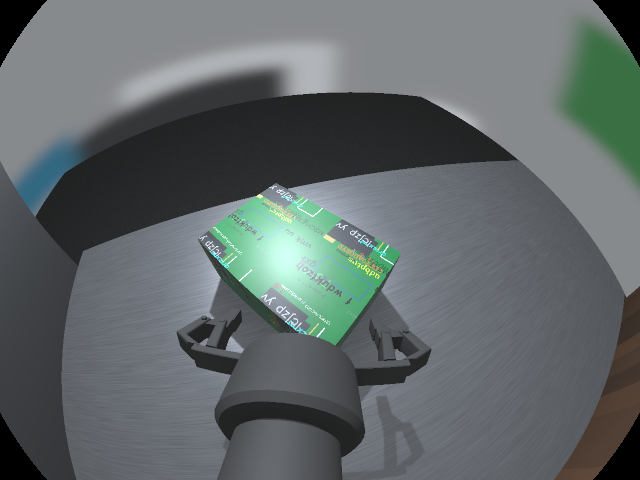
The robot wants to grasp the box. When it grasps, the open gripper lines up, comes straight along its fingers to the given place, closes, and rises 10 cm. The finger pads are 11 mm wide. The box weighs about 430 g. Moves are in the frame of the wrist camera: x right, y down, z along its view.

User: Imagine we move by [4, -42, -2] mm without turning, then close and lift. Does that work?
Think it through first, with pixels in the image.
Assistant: Open fingertips: [243, 265] and [377, 273]
Their height above the table: 108 mm
Way in: clear.
Between the pads: nothing. They close 28 mm to the side of it.
Answer: No
